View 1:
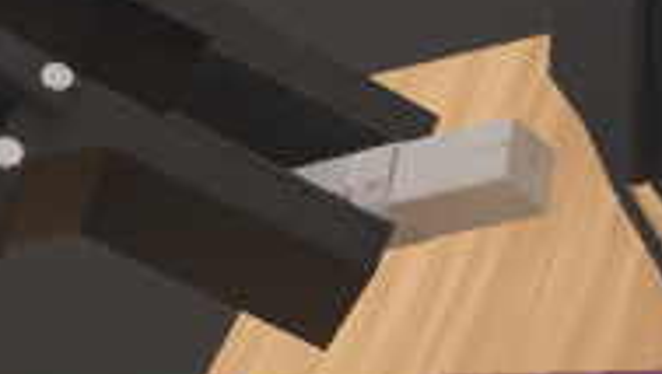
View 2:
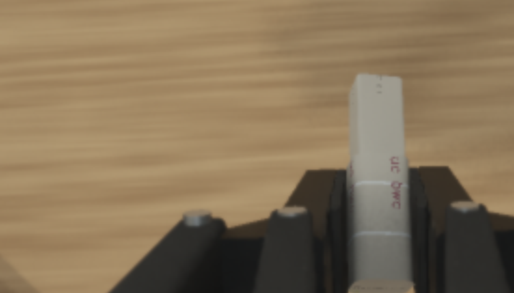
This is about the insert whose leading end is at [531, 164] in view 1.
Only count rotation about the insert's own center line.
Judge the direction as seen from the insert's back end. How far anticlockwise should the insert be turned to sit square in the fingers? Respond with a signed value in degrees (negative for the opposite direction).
14
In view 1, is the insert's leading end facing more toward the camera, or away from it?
toward
